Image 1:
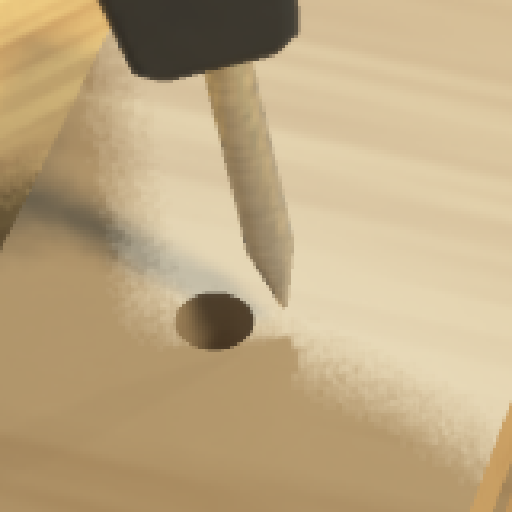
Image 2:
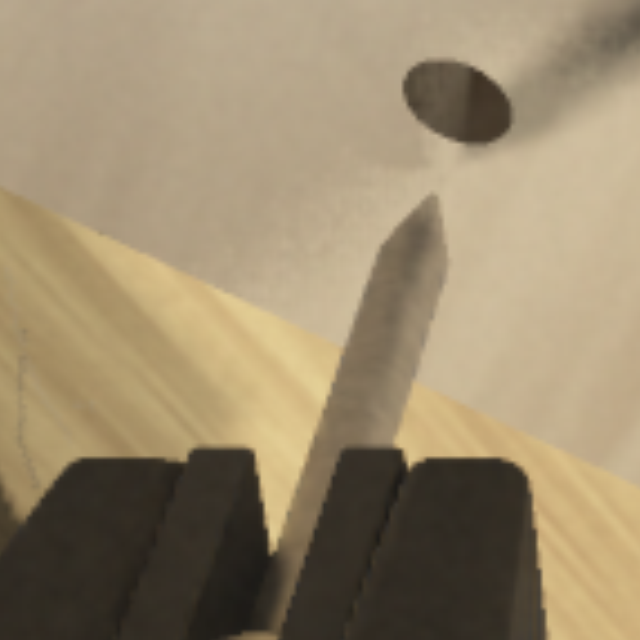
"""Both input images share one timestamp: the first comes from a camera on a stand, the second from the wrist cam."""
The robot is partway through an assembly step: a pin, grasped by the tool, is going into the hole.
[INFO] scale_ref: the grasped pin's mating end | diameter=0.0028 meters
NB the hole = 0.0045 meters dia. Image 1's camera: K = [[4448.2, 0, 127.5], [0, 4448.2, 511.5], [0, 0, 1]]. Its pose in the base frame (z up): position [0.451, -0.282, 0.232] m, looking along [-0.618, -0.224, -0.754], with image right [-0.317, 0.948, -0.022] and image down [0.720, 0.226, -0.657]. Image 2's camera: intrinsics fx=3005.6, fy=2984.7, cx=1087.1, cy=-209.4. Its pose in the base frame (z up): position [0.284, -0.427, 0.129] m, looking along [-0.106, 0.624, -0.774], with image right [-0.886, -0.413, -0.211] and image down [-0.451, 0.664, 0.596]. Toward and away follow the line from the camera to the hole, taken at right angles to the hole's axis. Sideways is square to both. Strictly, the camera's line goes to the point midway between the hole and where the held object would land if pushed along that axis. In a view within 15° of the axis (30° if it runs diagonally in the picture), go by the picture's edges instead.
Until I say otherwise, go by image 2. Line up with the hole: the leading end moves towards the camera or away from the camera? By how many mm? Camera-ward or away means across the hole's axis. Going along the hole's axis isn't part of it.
Towards, 3.8 mm
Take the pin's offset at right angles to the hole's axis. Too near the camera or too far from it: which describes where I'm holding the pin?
Too far from it.
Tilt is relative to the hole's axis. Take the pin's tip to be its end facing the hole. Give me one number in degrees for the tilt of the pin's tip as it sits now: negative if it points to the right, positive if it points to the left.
+6°
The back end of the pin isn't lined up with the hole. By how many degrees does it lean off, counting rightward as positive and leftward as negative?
+6°
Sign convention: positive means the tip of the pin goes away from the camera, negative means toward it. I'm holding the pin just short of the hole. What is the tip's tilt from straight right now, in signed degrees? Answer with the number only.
14
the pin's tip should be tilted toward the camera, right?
yes
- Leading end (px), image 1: [284, 305]
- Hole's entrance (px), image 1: [214, 321]
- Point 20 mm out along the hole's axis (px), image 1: [211, 59]
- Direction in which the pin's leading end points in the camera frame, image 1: [0.21, 0.77, 0.60]
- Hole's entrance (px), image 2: [457, 102]
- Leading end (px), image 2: [433, 197]
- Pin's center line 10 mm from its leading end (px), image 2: [380, 358]
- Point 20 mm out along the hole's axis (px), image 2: [235, 502]
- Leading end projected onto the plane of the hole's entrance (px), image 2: [449, 169]
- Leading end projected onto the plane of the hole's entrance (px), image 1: [284, 325]
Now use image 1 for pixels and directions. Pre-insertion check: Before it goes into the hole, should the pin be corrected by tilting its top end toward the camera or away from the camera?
Its top end should be tilted 11° toward the camera.
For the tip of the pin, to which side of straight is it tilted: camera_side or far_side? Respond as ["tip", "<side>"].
["tip", "camera_side"]
